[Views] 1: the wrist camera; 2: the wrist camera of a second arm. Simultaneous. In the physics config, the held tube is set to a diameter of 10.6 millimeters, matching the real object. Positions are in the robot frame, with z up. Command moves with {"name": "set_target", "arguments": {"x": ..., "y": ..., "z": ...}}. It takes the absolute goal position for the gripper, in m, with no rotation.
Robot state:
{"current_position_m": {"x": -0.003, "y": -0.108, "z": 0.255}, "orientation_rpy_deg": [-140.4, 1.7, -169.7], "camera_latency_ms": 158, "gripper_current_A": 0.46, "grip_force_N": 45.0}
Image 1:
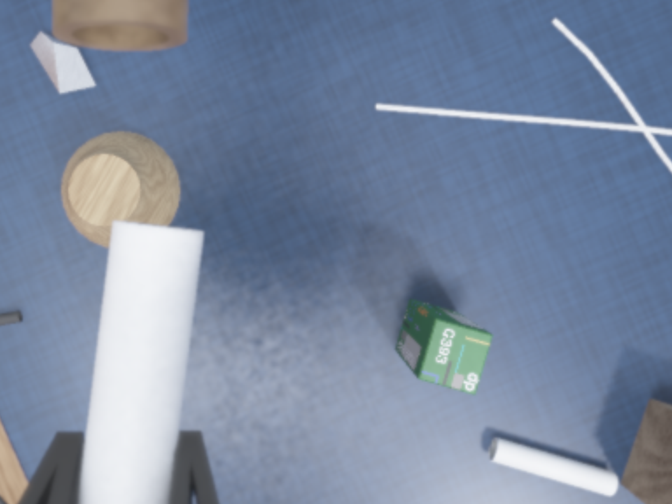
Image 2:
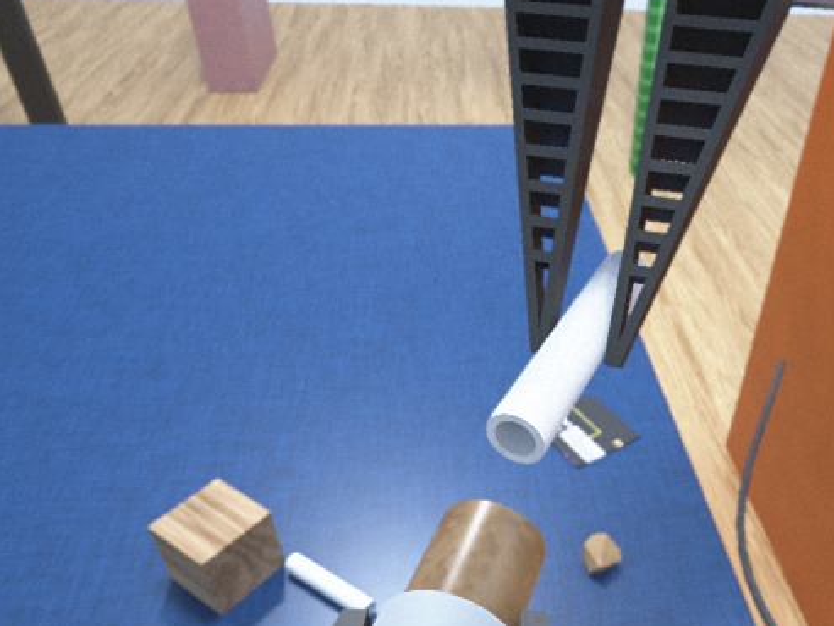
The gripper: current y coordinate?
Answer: -0.108
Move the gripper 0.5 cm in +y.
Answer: {"name": "set_target", "arguments": {"x": -0.003, "y": -0.103, "z": 0.255}}
